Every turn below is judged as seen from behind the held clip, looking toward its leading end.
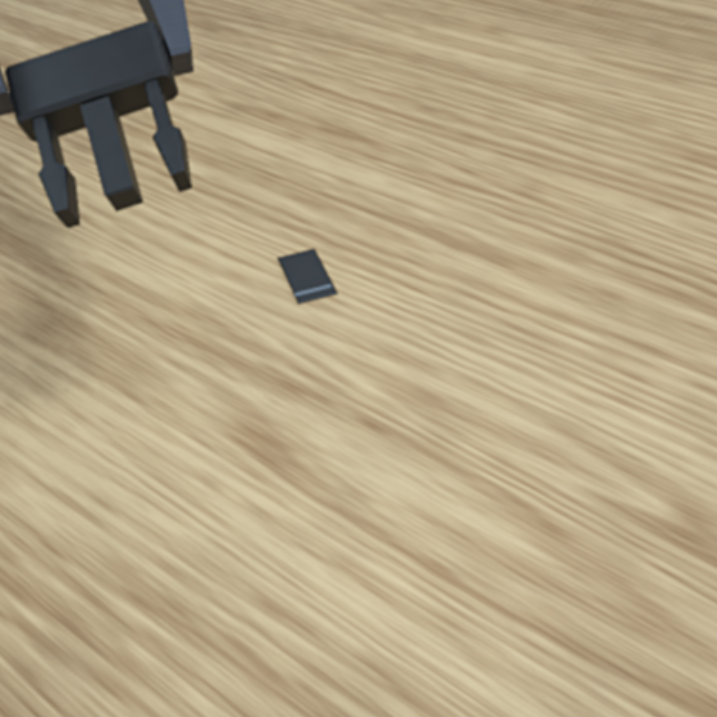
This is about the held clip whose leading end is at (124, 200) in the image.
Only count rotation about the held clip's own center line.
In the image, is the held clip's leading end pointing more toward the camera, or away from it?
Toward
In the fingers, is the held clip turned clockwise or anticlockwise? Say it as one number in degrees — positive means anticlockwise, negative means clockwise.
-11.8
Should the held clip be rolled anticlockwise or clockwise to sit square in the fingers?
Anticlockwise
